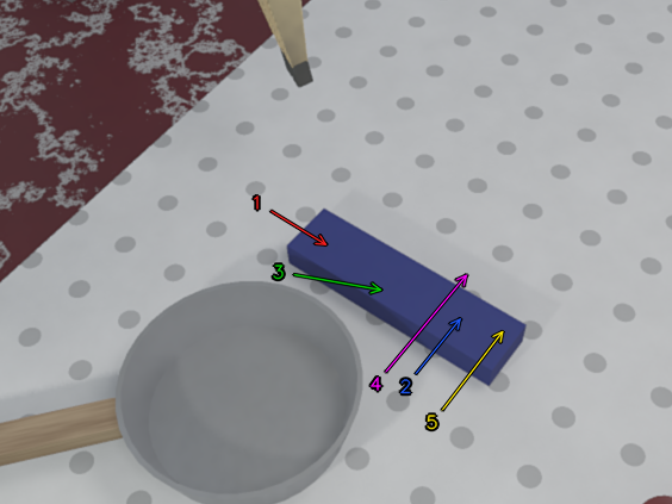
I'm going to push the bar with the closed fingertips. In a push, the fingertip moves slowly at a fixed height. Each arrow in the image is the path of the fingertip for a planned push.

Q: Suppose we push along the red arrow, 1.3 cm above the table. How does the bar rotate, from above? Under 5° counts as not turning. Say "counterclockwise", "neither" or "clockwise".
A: neither
